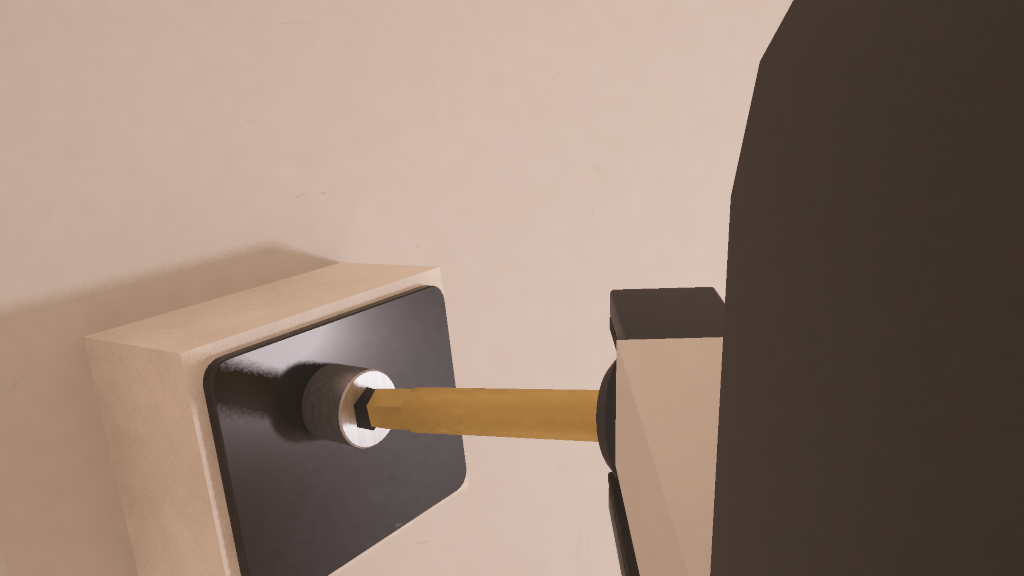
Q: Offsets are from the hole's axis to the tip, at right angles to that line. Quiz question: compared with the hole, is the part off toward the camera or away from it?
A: Away from it
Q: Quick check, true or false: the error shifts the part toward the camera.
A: False
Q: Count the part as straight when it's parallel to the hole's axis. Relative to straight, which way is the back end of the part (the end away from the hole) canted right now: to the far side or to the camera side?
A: Far side
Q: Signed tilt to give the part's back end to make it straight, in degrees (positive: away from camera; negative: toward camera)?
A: -3.7°
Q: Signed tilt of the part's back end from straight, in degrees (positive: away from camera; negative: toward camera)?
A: +3.7°
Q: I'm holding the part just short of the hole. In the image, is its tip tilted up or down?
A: Down
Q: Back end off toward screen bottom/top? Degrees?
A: Toward screen top, 6.8°
